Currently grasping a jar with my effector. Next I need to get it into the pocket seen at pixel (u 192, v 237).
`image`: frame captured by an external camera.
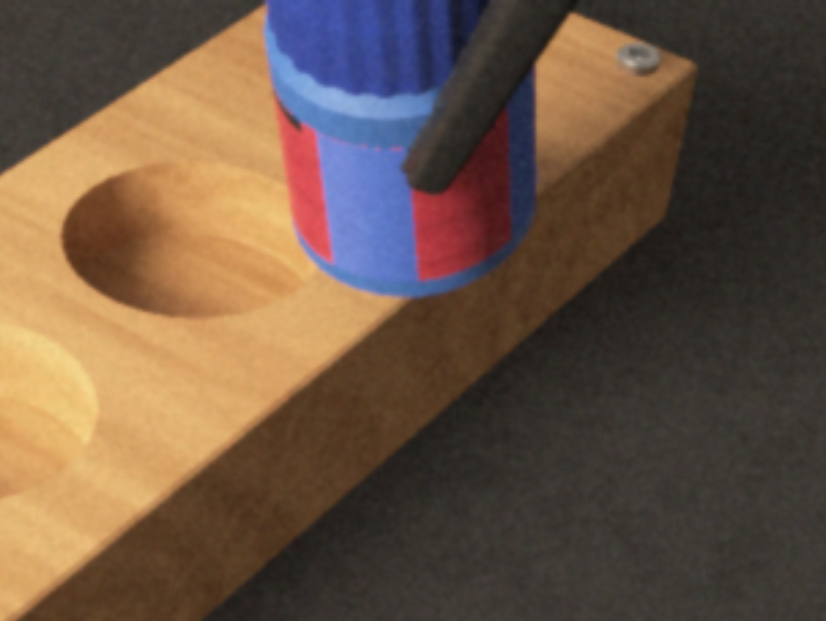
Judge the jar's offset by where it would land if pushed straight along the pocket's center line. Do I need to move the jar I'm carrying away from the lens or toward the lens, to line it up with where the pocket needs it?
I need to move it away from the lens.
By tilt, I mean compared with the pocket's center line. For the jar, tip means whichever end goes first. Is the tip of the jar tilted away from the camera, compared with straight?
Yes
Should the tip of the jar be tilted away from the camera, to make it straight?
No
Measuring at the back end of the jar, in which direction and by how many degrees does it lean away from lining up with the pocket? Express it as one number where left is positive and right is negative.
+9°
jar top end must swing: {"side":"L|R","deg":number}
{"side":"R","deg":9}
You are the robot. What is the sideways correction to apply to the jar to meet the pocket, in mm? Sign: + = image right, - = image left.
-23.6 mm
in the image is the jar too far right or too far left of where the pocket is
too far right
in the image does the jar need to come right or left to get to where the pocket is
left
